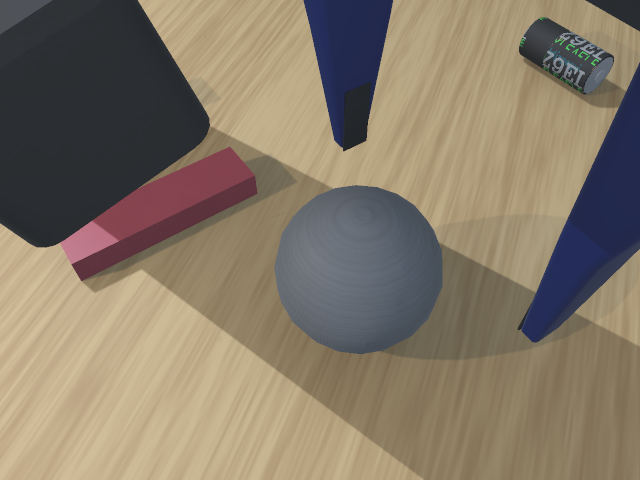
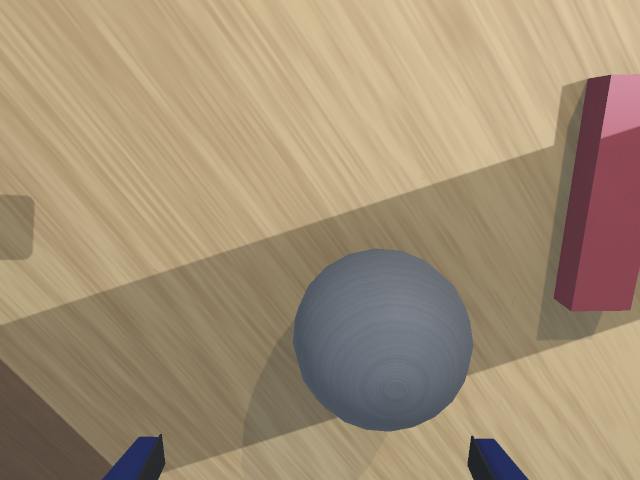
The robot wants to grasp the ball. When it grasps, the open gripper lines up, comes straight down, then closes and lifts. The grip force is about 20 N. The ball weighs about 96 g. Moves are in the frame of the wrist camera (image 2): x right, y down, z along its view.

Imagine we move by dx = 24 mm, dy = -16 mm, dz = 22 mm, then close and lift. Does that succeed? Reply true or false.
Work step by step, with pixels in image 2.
Open fingertips: (261, 365) and (516, 367)
Their height above the table: 56 mm
Way in: clear.
The fingers overlap it by 12 mm from their tips.
They meet a corner or a slope.
That's too steep for friction to hold.
Answer: false
